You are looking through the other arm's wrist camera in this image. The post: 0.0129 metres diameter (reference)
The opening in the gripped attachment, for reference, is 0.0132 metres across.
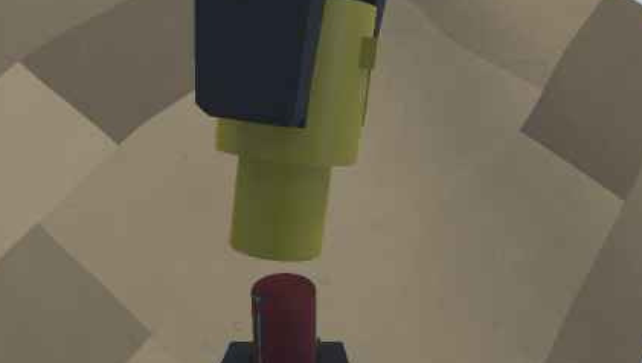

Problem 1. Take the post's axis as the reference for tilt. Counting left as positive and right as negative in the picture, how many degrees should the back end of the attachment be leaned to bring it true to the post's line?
7°
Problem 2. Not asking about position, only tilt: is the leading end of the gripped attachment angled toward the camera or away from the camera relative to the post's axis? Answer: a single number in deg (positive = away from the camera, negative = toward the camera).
-15
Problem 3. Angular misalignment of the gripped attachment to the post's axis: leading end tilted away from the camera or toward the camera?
Toward
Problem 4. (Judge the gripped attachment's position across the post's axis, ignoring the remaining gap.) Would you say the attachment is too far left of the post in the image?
Yes
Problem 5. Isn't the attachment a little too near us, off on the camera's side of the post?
Yes
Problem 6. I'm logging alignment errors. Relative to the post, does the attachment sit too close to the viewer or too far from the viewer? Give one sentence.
It sits too close to the viewer.
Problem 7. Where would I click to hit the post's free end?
[283, 290]
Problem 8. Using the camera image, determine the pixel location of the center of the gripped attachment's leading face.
[275, 248]
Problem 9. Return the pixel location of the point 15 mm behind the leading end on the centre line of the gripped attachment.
[284, 169]
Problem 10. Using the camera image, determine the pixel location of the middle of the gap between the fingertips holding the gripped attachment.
[287, 120]
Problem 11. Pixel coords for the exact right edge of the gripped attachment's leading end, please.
[321, 253]
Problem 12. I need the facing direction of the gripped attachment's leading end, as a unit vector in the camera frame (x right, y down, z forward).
[-0.12, 0.98, 0.14]
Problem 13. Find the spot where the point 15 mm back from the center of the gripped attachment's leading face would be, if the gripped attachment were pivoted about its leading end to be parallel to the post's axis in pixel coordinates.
[273, 174]
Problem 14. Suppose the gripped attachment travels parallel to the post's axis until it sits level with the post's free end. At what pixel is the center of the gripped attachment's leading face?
[276, 299]
